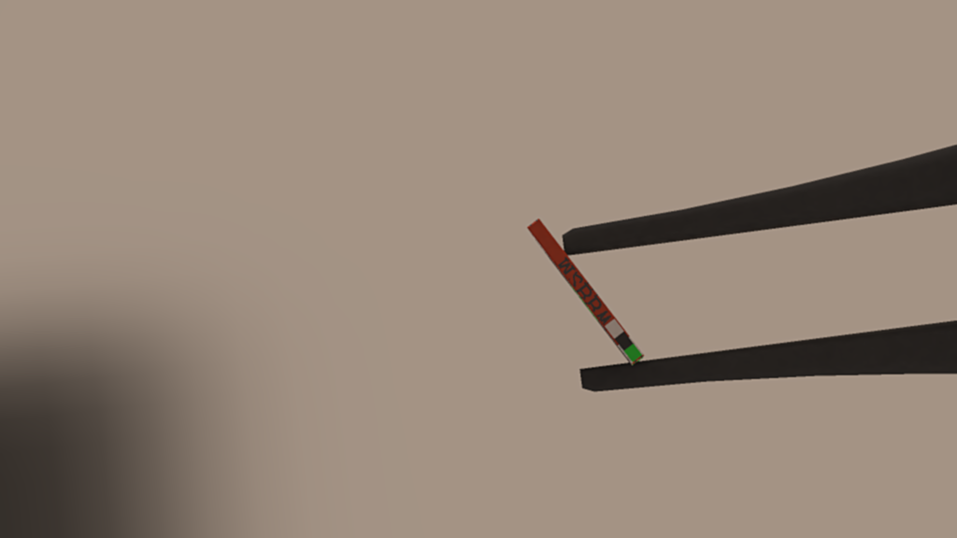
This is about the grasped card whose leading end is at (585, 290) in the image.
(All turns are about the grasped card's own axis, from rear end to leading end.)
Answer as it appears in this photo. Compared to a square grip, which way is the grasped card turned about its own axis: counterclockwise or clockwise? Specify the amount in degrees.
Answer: 30 degrees counterclockwise
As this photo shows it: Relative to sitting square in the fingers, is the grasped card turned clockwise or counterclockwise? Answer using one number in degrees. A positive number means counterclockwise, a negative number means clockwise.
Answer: 30
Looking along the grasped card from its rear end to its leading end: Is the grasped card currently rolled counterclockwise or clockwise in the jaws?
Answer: clockwise
